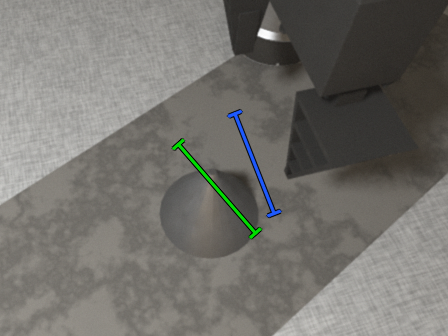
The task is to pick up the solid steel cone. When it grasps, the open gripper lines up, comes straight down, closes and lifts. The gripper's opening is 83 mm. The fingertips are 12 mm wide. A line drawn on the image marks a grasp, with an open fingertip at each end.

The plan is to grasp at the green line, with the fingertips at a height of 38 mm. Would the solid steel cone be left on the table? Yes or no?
Yes
